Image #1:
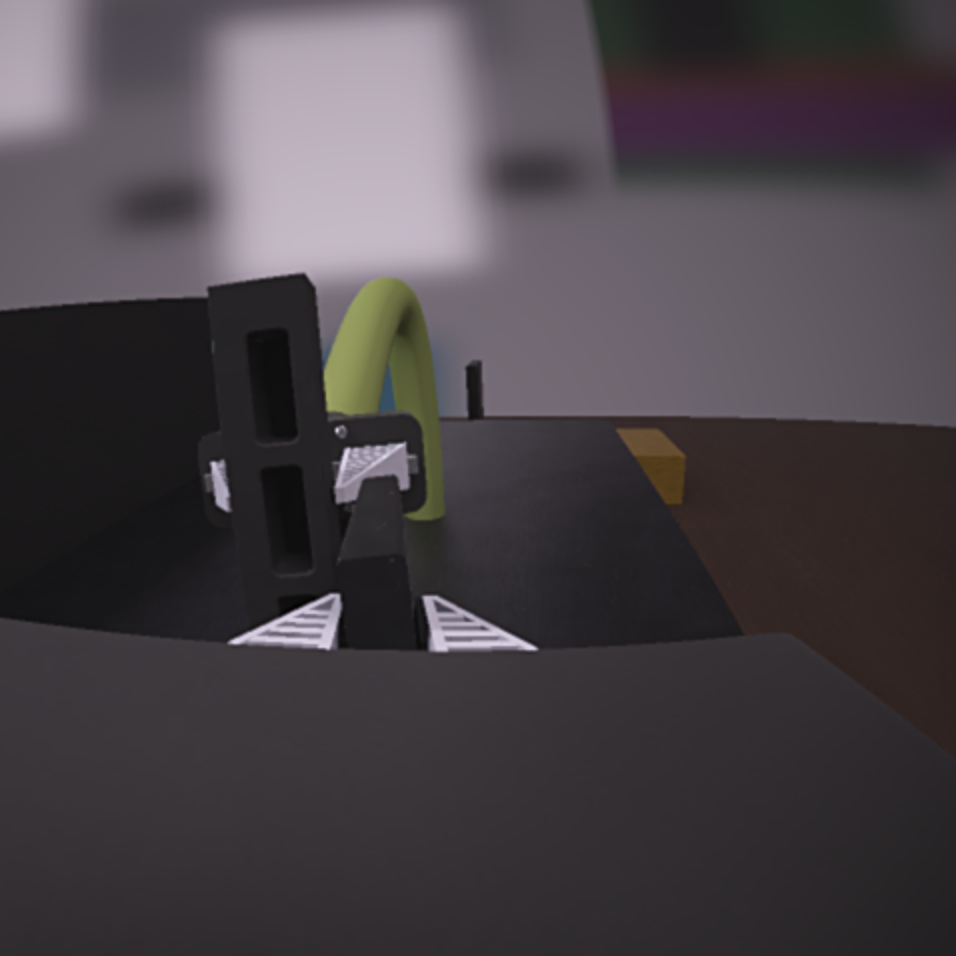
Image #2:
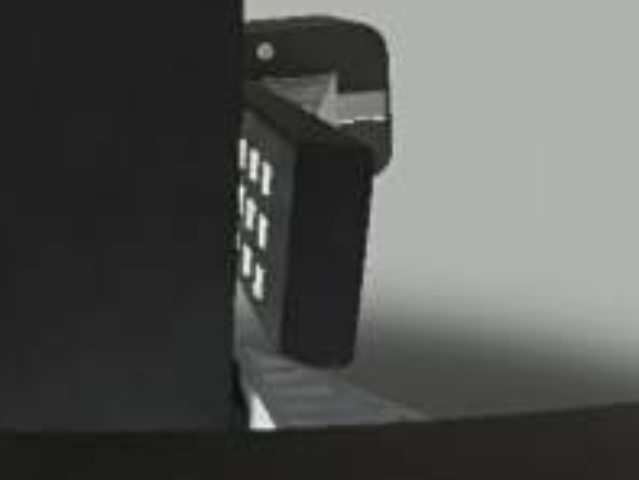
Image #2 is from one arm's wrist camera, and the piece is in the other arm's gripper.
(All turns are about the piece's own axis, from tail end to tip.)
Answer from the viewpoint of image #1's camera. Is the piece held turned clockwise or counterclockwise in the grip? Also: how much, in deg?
8.0° counterclockwise
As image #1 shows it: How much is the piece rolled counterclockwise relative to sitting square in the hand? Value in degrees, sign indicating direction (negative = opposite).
+8.0
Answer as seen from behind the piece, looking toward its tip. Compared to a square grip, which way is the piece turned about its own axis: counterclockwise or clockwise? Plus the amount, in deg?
8.0° counterclockwise
